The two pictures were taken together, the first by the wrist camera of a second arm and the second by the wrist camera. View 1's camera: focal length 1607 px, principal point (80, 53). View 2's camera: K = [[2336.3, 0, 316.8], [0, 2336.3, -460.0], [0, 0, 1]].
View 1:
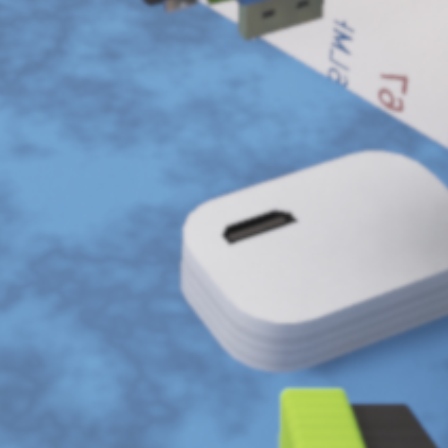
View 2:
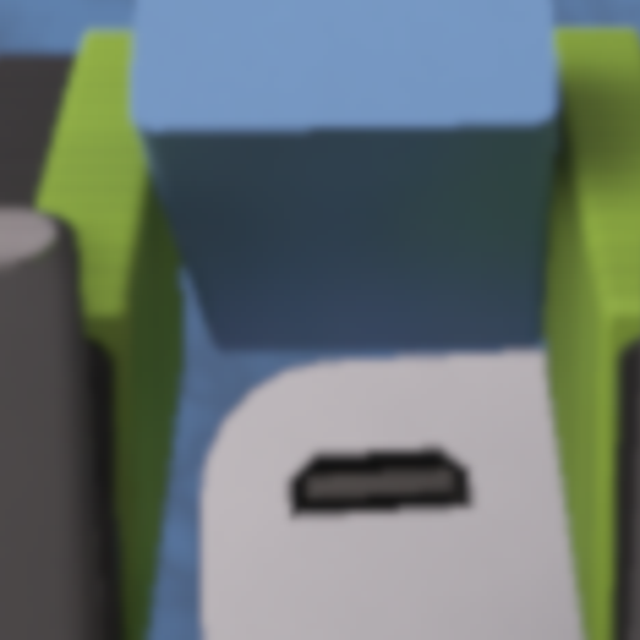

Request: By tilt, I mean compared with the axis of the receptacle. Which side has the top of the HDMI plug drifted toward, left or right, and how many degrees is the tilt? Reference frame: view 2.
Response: Left, 3°
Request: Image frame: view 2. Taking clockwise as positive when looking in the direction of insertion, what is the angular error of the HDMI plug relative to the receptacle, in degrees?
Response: 3°
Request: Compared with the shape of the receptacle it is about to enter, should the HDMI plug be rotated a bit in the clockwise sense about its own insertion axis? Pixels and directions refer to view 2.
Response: No
